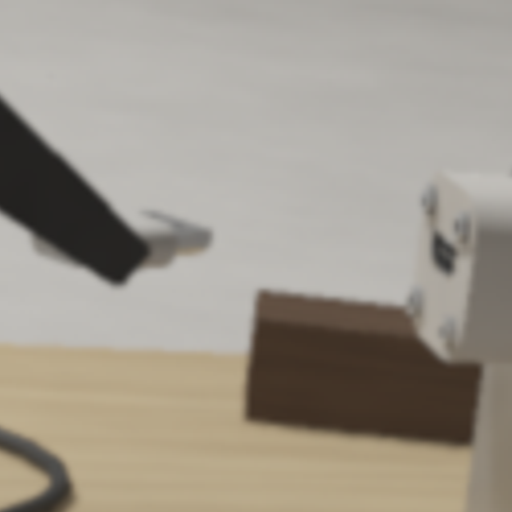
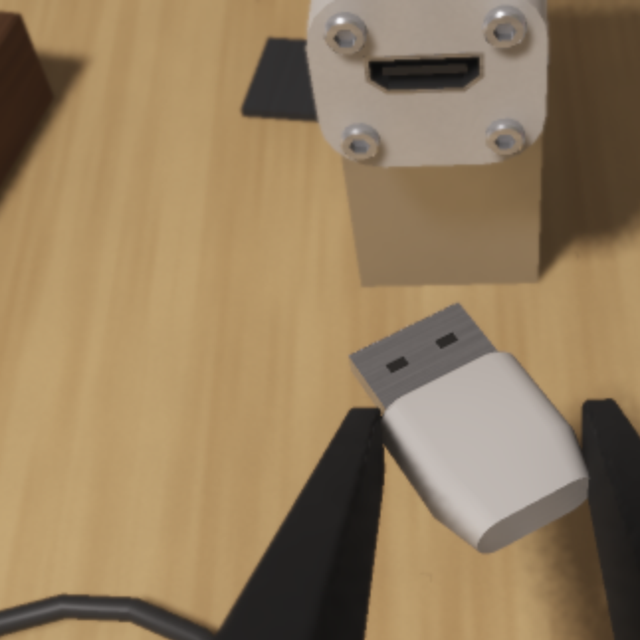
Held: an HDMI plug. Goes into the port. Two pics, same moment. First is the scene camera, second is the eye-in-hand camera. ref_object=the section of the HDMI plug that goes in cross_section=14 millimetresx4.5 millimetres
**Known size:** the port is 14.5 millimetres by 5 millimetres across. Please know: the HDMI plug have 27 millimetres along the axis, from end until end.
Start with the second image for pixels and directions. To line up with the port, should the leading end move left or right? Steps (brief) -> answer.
Leading end at x=404, y=340, port at x=424, y=74
Gap along the axis ≈ 44.8 mm
Pushed straight in, it lands at x=417, y=71
Its miss has a component of 6.8 px left
Scale that way ≈ 7.6 px/mm
Offset = 6.8 / 7.6 = 0.9 mm
So: Right
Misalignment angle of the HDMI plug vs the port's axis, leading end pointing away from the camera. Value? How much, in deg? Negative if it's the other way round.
4
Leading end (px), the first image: x=183, y=233
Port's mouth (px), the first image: x=443, y=254
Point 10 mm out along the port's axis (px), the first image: x=386, y=250
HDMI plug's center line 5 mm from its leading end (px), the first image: x=161, y=235
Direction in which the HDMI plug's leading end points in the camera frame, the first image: [0.60, -0.05, 0.80]
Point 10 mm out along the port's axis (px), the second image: x=422, y=126
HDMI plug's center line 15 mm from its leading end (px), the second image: x=474, y=433
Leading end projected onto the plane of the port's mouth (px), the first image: x=442, y=251
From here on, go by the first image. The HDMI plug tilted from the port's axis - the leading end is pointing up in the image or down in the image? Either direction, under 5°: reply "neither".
Up
